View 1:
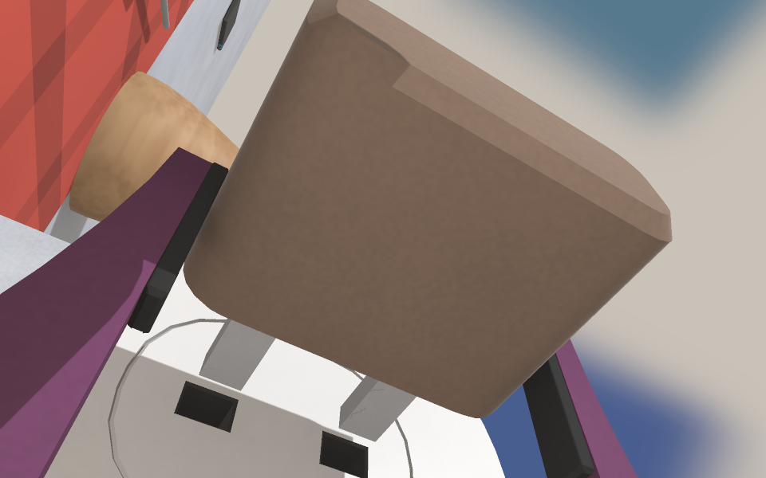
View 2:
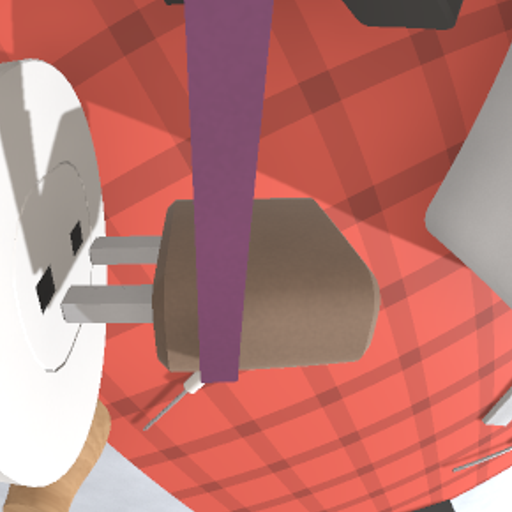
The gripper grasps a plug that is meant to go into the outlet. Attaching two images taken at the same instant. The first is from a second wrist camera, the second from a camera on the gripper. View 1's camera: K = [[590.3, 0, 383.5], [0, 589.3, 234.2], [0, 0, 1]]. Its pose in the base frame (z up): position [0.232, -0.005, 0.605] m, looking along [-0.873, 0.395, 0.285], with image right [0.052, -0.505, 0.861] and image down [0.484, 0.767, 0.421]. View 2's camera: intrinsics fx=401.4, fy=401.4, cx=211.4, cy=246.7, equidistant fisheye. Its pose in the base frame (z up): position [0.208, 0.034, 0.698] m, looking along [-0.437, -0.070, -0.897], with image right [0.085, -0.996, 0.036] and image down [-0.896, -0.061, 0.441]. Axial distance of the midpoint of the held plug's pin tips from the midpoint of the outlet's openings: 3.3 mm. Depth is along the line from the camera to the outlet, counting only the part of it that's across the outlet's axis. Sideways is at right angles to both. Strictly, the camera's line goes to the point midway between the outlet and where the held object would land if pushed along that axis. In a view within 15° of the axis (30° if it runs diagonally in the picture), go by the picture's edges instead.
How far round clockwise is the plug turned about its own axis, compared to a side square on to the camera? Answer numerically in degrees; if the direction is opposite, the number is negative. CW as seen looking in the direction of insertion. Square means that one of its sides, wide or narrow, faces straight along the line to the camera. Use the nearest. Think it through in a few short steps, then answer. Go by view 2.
Across its leading end, its midline runs from (78, 265) to (81, 282)
Square to the camera, that would run from (80, 264) to (80, 283)
So it's rolled about 29° counterclockwise
=> -29
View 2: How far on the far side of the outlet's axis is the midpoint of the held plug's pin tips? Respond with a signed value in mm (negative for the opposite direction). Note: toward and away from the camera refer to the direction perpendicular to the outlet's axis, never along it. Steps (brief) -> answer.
View 2: leading end at (80, 274), outlet at (62, 260)
View 1: leading end at (291, 401), outlet at (278, 431)
Let g be the gap along the axis, d the offset away from view 2's camera, and s the offset downward in view 2
s ≈ 2.8 mm
In view 2 it looks 3.6 mm out along the axis: 0.94 g + 0.33 d - 0.01 s = 3.6
In view 1 it looks -1.2 mm across the axis (right is positive): -0.99 d + 0.11 s = -1.2
Solving: g = 3.3 mm, d = 1.5 mm
=> 1.5
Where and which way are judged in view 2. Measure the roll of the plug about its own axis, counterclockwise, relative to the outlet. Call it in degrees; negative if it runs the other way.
-1
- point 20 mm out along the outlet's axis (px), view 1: (343, 345)
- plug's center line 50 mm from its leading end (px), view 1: (491, 132)
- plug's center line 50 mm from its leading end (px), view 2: (322, 268)
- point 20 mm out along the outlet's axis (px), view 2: (159, 259)
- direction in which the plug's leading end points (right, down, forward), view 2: [-1.00, 0.02, -0.03]
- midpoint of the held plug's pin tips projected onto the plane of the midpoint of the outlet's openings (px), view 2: (65, 274)
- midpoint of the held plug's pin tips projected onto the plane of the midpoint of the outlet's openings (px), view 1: (281, 414)
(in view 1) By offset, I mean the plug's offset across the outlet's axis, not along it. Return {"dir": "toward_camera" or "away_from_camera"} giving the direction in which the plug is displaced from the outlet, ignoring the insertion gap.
{"dir": "away_from_camera"}
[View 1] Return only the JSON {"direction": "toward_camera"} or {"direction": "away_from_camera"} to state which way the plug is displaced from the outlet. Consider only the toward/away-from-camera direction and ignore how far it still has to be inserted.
{"direction": "away_from_camera"}
